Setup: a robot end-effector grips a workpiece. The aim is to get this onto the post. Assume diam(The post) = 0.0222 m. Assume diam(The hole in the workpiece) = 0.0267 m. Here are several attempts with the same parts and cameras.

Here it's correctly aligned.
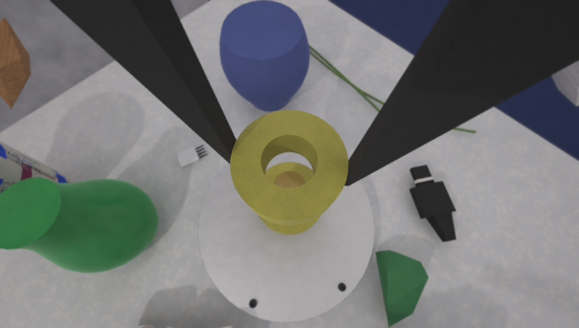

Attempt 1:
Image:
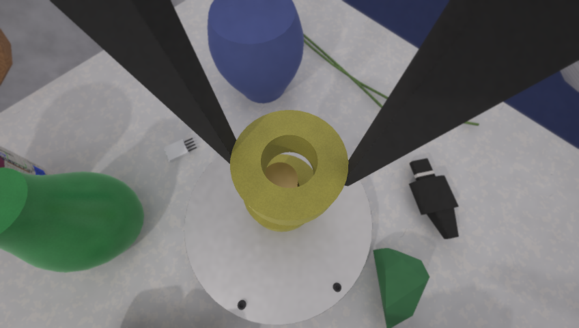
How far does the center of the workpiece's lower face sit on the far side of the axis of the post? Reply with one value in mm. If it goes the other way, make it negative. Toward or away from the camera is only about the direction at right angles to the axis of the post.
-2.0

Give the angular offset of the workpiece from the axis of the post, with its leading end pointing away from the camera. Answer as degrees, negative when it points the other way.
0.0

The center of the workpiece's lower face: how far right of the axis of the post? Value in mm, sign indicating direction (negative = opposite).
5.8

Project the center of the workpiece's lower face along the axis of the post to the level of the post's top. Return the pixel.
(289, 181)

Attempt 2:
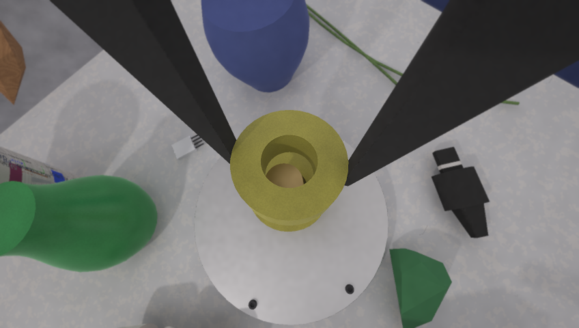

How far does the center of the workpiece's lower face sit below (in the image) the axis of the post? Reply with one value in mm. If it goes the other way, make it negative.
-3.4

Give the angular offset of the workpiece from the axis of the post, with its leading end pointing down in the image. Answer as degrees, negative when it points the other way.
5.2

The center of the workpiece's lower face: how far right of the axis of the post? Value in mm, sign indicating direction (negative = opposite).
3.9

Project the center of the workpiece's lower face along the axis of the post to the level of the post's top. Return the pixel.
(290, 176)

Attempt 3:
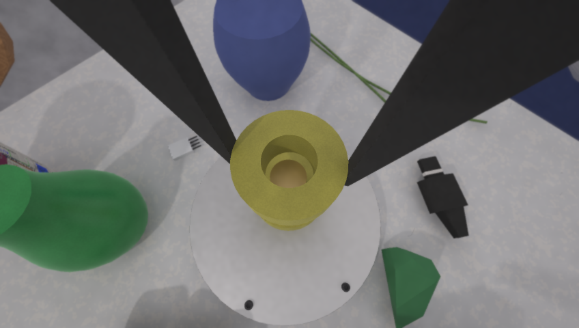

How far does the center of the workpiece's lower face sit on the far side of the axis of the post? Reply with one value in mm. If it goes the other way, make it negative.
-2.0

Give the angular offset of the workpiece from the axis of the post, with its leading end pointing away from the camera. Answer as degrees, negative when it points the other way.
0.0

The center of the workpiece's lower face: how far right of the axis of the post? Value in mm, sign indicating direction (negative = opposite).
0.7

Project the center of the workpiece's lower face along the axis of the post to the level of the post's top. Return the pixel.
(289, 180)

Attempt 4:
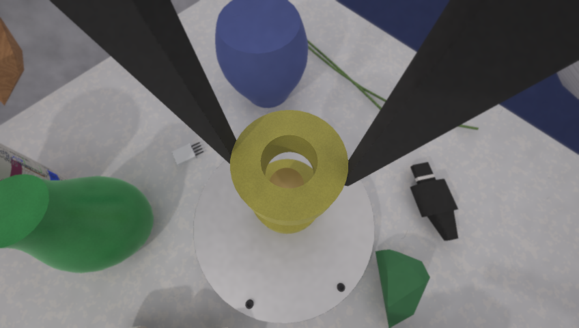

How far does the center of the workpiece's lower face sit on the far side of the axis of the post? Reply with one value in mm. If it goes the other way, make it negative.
-0.4

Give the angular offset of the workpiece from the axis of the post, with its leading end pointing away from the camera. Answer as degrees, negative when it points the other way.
0.2

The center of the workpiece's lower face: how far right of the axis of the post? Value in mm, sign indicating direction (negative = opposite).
2.0

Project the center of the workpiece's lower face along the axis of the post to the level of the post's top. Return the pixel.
(289, 184)

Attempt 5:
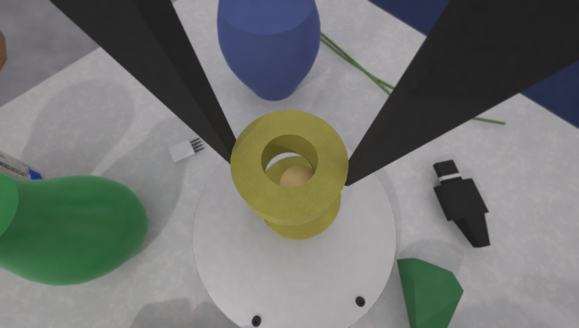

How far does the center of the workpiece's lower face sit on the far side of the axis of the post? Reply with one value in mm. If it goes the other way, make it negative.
4.6

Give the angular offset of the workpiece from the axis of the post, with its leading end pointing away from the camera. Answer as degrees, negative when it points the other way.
-1.6

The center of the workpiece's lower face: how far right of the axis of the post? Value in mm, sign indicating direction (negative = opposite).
-6.5

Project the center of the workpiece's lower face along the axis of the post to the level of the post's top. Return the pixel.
(289, 175)

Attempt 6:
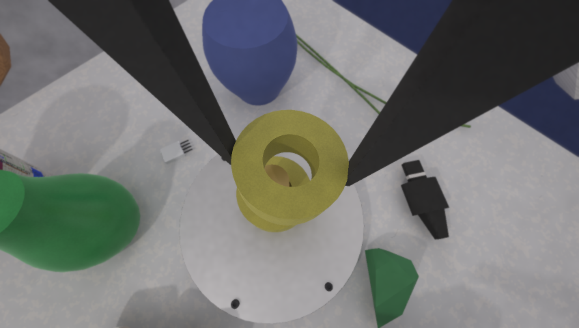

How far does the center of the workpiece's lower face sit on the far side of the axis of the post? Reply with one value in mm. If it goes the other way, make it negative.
-3.0

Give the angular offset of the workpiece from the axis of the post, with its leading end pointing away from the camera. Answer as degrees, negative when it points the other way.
-0.3

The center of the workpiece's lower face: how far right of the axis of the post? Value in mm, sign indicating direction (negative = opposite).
10.0

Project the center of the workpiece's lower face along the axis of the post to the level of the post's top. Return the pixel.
(288, 183)

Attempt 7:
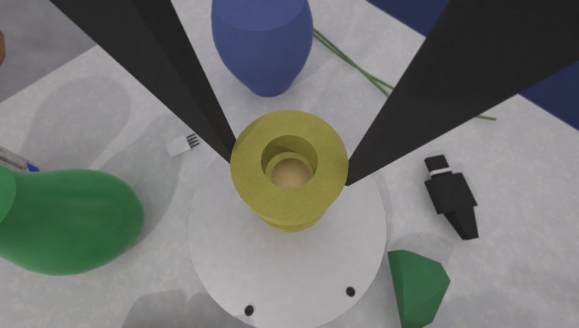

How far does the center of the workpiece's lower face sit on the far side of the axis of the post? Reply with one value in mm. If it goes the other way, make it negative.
0.1

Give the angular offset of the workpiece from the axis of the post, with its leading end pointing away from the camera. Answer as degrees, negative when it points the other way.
0.2

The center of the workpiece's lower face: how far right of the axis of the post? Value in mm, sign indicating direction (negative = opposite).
-0.9

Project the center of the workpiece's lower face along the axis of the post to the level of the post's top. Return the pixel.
(289, 176)
